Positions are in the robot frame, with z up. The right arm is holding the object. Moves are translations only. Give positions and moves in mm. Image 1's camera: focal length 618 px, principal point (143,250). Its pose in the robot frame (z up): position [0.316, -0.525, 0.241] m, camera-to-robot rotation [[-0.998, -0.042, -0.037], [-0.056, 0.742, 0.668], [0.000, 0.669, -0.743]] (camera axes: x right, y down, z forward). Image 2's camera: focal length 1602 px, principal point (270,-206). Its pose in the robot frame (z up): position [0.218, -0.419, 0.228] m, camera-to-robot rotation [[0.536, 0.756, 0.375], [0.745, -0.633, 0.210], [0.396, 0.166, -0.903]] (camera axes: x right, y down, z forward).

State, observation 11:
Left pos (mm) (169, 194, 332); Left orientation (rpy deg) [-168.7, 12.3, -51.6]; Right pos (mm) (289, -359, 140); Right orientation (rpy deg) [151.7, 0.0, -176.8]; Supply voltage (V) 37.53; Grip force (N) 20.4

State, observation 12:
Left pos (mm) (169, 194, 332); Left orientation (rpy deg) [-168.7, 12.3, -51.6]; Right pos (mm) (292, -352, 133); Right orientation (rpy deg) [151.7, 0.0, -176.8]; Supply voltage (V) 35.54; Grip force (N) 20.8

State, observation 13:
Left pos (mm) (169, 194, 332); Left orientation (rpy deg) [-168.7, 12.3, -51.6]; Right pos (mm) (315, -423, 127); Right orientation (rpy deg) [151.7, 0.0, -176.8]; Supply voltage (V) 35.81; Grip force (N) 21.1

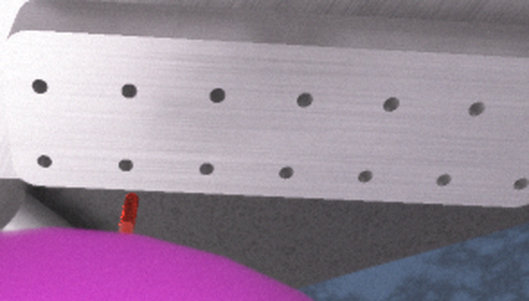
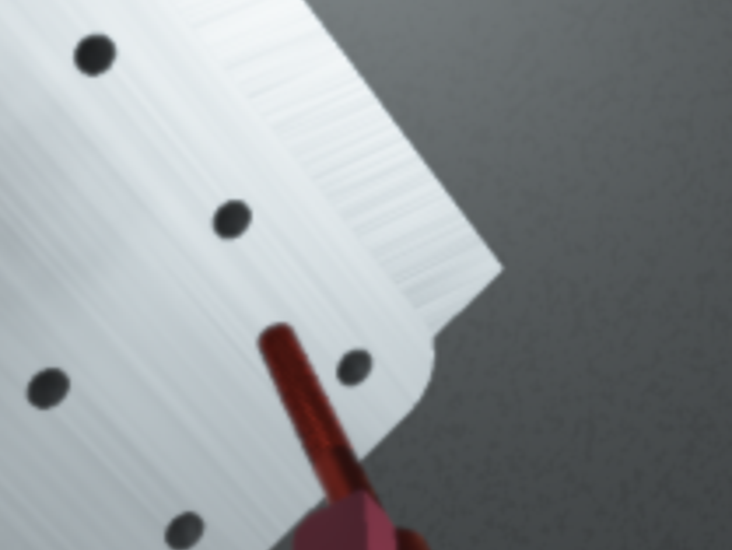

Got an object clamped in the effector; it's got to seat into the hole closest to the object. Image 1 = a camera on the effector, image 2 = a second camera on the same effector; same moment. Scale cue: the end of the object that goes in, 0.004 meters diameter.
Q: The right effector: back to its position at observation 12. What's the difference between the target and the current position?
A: (-23, 71, 6)
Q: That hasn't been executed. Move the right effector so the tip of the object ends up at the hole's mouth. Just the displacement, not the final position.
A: (2, 5, -23)
